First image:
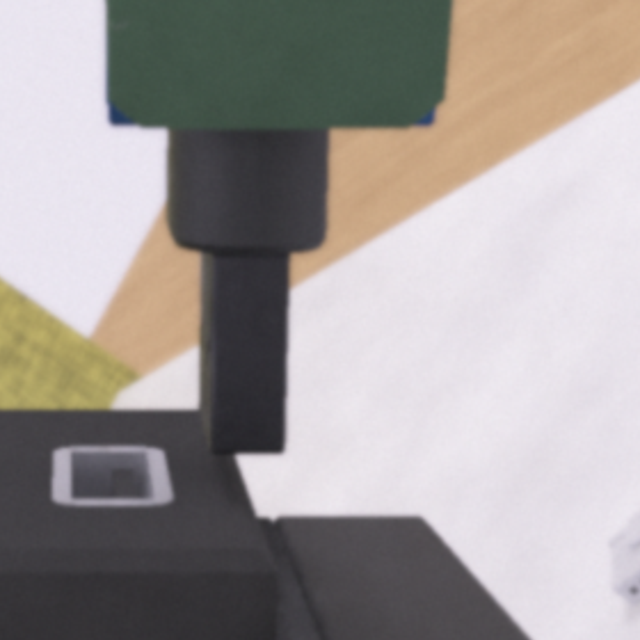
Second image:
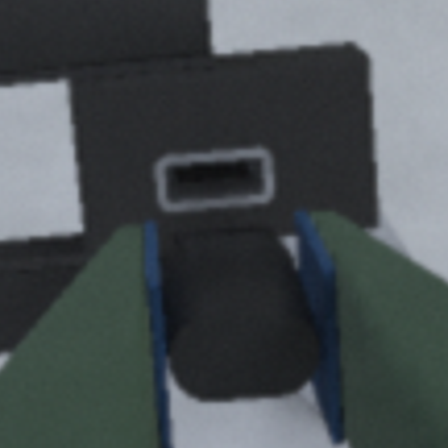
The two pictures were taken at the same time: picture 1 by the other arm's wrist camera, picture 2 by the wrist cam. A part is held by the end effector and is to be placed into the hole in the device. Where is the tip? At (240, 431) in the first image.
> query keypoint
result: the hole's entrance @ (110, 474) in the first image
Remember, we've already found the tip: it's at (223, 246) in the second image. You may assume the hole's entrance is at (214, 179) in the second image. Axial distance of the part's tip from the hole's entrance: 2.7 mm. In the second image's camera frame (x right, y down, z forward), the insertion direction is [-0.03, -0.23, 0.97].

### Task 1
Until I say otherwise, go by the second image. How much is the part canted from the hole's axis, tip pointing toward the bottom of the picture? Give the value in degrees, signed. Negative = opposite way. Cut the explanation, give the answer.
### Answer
0
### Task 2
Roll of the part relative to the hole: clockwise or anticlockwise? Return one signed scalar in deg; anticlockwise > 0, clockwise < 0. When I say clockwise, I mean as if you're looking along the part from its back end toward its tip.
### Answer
0
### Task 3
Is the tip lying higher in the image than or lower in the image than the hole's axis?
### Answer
lower
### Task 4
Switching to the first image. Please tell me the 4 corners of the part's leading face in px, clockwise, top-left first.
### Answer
(197, 409), (267, 410), (286, 456), (209, 455)
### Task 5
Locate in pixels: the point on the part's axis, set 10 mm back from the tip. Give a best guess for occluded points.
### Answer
(243, 270)
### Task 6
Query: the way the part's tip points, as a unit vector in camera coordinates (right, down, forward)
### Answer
[0.00, 0.98, 0.21]
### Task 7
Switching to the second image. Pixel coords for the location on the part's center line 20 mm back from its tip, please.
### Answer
(231, 289)
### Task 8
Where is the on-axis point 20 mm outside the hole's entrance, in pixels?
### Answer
(224, 215)
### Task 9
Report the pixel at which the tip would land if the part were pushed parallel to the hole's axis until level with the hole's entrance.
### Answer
(222, 240)
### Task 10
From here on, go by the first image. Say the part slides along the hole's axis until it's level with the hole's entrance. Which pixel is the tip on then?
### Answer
(239, 473)
